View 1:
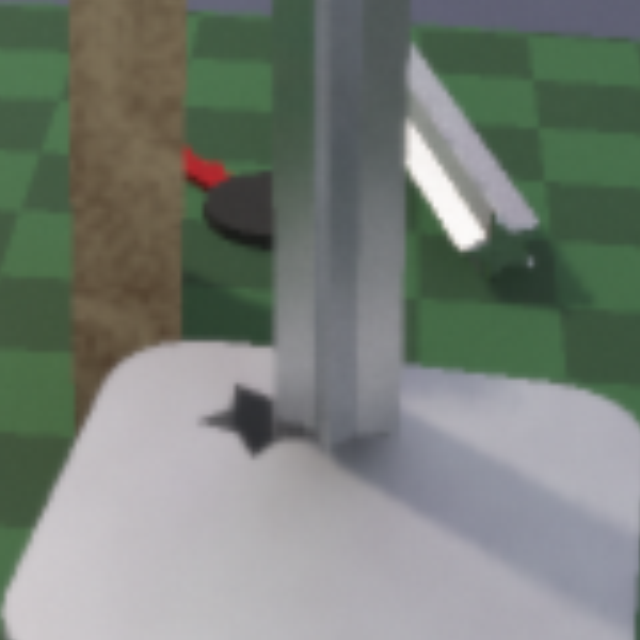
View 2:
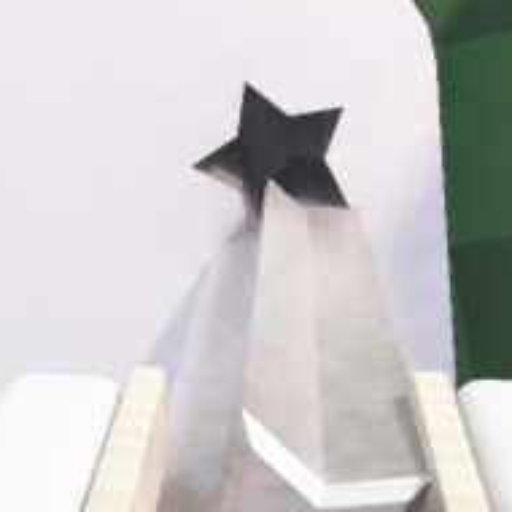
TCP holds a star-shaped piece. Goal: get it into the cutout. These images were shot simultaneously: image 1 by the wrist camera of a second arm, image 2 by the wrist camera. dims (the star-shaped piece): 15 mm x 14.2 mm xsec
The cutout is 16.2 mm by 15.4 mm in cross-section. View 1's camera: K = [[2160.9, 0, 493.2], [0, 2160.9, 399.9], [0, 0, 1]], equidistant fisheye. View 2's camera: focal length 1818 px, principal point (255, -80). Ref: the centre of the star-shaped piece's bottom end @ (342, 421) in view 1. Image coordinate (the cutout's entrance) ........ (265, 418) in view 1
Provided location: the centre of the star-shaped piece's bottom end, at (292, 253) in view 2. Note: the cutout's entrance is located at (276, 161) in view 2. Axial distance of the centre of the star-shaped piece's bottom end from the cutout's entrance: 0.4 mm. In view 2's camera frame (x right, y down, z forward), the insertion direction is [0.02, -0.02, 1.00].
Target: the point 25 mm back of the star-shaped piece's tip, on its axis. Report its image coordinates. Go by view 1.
(343, 232)

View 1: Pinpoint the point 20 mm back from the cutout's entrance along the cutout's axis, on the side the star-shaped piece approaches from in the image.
(271, 270)

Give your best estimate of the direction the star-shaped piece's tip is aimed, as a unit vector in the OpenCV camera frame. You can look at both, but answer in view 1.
[-0.04, 0.85, 0.53]

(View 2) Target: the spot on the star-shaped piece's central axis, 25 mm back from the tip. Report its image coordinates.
(293, 299)

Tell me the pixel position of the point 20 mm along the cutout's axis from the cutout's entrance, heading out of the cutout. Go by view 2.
(275, 196)

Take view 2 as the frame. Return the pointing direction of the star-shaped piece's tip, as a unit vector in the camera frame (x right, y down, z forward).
[0.02, 0.03, 1.00]

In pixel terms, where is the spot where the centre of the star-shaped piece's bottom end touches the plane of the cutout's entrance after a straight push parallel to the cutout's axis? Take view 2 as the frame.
(292, 252)

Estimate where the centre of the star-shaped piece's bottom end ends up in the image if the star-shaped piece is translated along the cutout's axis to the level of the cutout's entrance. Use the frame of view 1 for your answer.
(341, 423)

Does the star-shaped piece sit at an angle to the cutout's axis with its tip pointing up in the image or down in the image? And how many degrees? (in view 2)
3 degrees down

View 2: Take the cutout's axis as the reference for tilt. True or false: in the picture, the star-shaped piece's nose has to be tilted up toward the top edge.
True

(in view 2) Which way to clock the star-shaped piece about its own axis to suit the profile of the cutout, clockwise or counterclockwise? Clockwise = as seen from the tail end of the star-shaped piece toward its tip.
counterclockwise

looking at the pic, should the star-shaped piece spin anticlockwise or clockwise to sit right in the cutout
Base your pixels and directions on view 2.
anticlockwise

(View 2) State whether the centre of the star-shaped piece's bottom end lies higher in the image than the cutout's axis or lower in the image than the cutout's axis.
lower
